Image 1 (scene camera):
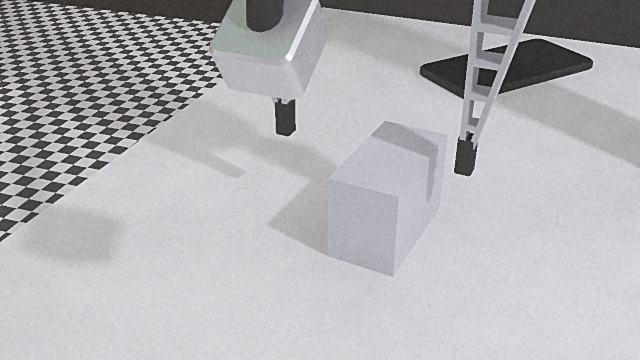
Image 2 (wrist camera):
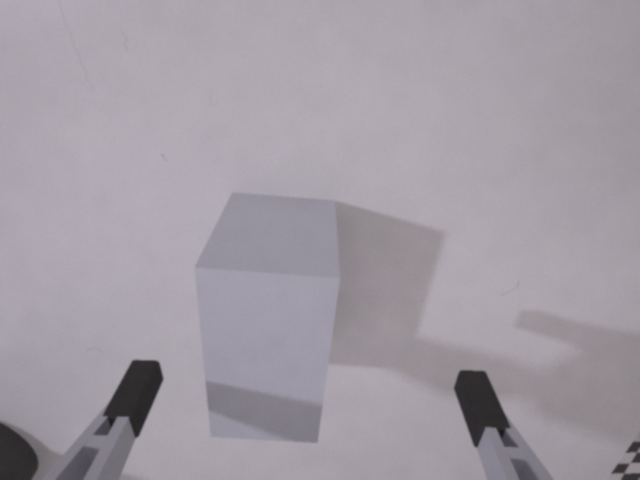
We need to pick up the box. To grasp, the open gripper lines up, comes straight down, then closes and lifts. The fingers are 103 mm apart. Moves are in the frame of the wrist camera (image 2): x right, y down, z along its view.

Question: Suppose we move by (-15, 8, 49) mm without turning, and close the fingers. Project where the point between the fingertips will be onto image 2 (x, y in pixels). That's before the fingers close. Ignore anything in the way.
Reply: (280, 356)

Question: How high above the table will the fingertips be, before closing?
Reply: 12 mm

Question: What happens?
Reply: It's held firmly, and lifts cleanly.

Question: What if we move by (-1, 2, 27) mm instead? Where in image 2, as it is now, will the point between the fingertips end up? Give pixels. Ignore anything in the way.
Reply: (308, 356)

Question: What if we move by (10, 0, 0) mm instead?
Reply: (339, 374)
